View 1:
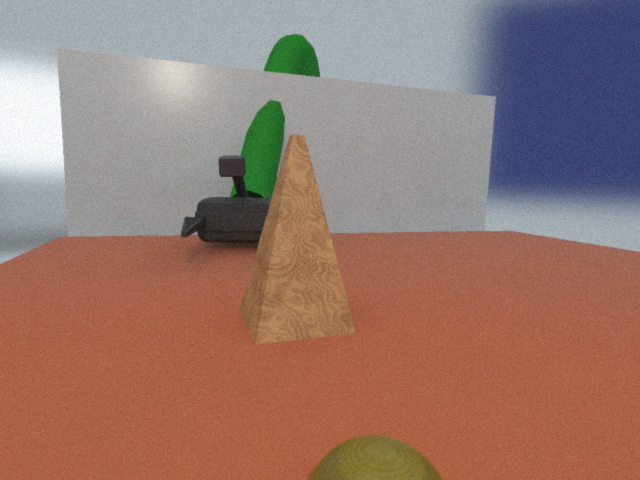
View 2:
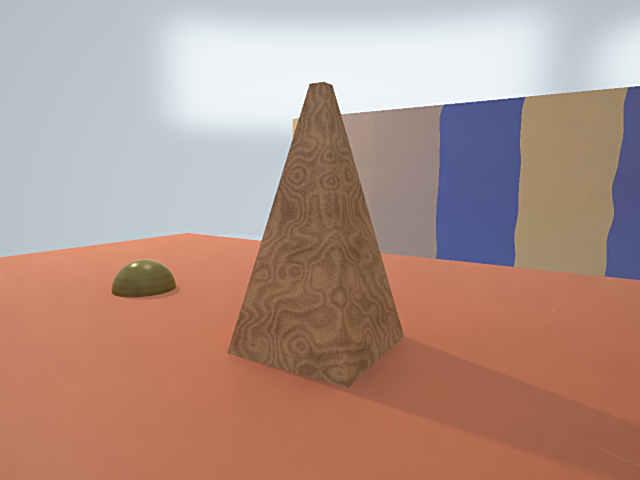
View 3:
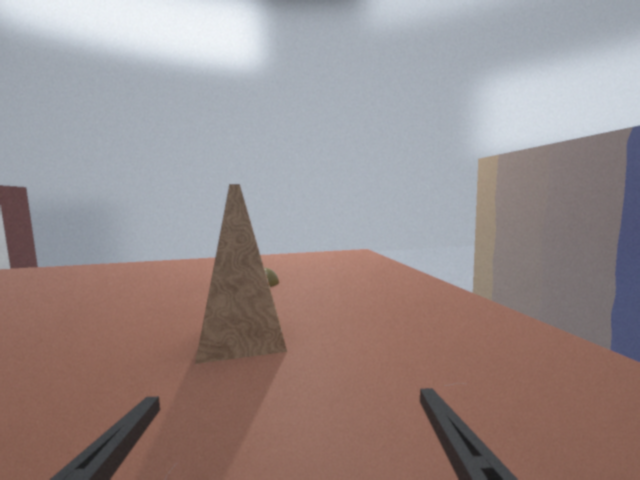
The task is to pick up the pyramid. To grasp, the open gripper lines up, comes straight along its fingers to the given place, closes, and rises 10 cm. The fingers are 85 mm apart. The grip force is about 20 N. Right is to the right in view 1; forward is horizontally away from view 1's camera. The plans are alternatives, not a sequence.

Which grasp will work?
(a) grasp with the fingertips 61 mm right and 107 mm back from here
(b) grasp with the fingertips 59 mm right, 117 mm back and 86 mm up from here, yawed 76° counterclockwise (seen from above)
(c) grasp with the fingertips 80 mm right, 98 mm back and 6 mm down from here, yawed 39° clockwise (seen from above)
(a)
